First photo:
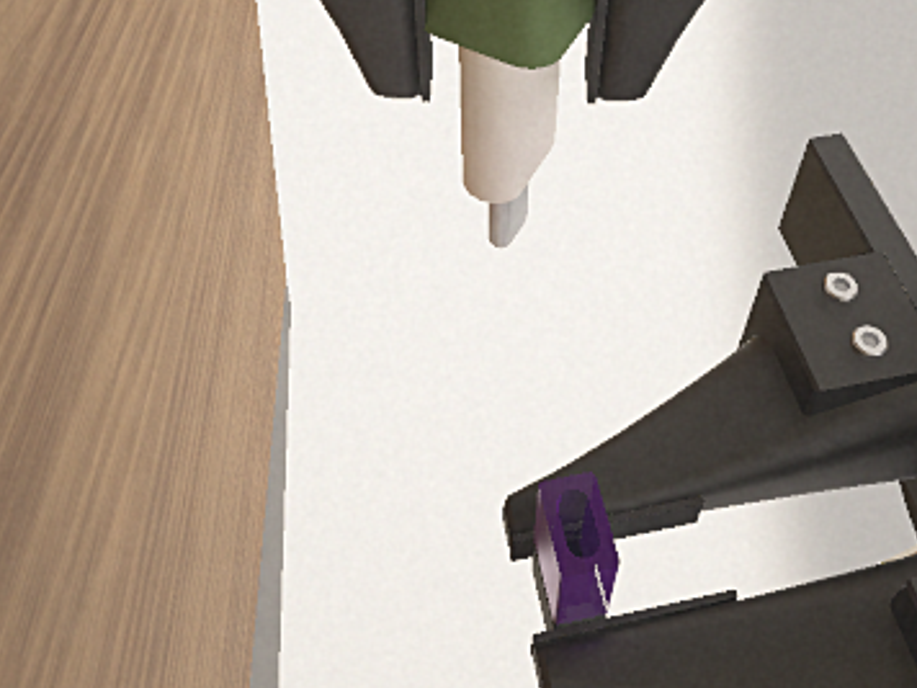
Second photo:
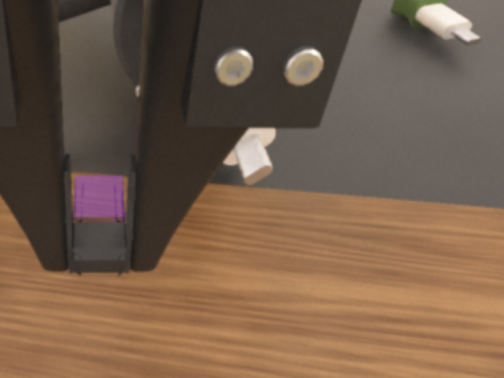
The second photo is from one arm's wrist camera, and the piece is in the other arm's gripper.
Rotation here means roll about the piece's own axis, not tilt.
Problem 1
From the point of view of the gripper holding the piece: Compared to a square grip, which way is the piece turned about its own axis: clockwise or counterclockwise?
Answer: clockwise
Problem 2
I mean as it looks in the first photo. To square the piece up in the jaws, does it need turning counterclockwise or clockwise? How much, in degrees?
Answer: 28° counterclockwise
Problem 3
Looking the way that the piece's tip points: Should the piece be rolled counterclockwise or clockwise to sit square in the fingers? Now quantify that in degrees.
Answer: 28° counterclockwise
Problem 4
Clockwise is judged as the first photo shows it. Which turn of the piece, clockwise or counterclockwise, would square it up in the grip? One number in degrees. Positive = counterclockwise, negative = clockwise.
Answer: +28
